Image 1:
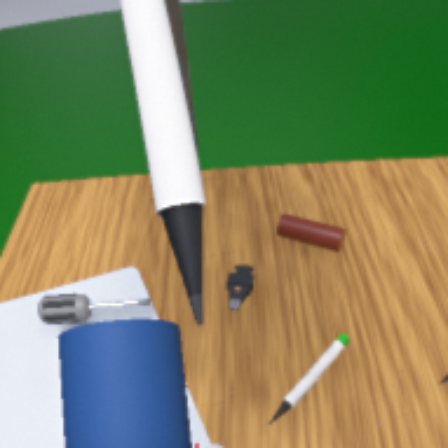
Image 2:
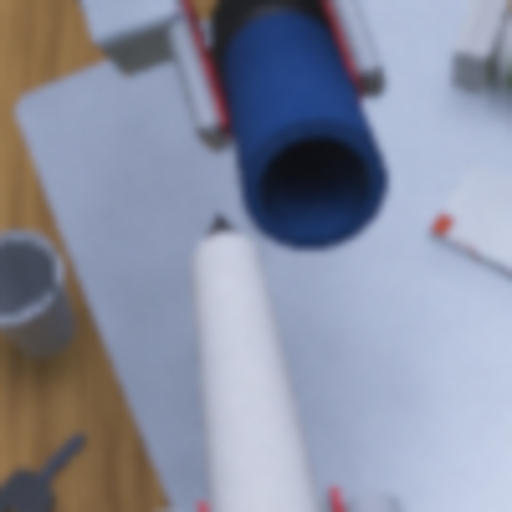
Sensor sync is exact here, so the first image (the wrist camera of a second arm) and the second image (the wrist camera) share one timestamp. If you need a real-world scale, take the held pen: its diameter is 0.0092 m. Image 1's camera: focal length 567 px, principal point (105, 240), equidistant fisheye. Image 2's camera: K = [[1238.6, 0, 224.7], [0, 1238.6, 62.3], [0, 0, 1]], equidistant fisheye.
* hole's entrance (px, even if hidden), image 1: (118, 334)
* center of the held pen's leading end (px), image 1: (199, 324)
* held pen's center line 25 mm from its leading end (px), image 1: (178, 189)
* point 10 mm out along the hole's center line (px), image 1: (114, 280)
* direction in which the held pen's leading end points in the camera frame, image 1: [0.13, 0.97, -0.20]
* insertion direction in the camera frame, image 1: [0.07, 0.93, -0.37]
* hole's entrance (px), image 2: (315, 186)
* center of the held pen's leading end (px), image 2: (219, 216)
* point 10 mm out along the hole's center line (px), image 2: (324, 220)
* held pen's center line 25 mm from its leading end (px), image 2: (229, 277)
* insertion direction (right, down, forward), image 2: [-0.06, -0.36, 0.93]
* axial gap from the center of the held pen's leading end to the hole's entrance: 0.2 mm
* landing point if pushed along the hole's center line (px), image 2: (219, 215)
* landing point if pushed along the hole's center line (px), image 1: (200, 326)
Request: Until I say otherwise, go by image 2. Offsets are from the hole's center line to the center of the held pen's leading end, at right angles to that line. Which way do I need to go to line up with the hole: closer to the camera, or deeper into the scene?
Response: Closer to the camera.
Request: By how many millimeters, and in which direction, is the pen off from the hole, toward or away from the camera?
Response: 1.7 mm away from the camera
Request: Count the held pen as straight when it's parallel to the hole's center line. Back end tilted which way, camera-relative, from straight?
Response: Toward the camera.
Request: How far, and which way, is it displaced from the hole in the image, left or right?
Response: 14.2 mm left
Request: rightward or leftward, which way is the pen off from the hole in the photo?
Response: leftward
